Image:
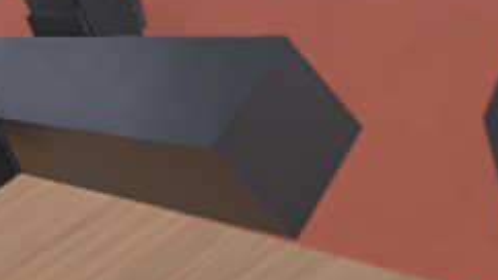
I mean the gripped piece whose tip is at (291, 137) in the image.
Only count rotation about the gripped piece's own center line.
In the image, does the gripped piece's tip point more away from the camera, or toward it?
Toward
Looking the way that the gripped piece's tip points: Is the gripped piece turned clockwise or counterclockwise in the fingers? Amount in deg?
20 degrees clockwise
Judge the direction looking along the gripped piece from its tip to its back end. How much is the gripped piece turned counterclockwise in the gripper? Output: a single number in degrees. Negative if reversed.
20
